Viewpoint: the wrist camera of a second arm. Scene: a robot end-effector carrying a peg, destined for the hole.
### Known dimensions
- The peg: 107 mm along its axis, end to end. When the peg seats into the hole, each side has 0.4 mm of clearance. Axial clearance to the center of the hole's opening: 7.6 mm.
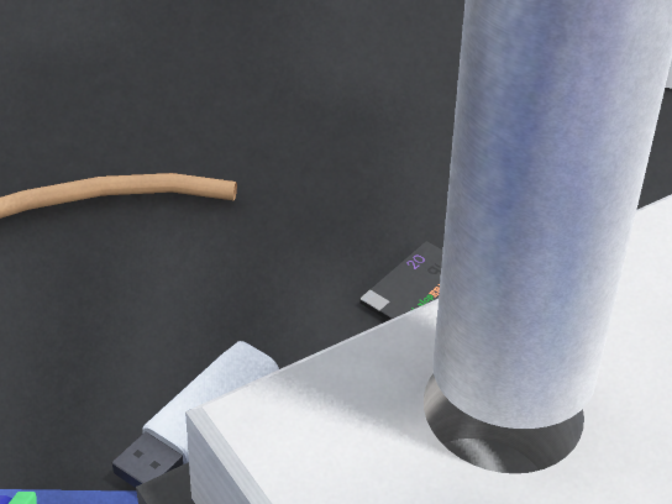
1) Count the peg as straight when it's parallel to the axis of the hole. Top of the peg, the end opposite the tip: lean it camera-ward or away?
Camera-ward

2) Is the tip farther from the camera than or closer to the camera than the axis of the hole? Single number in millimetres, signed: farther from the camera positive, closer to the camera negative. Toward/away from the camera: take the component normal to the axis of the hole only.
-0.1

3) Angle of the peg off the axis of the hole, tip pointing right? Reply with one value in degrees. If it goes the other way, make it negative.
4

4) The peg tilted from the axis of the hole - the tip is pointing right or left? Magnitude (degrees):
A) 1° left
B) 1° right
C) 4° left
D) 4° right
D

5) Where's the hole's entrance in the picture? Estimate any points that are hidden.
(503, 407)

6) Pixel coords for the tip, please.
(513, 376)

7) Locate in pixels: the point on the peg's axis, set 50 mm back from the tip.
(561, 69)

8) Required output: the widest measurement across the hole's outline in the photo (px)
163 px

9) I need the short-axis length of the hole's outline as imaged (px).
122 px

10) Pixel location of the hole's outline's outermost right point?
(583, 428)

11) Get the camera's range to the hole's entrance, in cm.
17.4 cm

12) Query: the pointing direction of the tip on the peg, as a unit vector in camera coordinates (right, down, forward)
[-0.01, 0.72, 0.70]

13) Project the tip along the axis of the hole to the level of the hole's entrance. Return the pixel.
(504, 408)
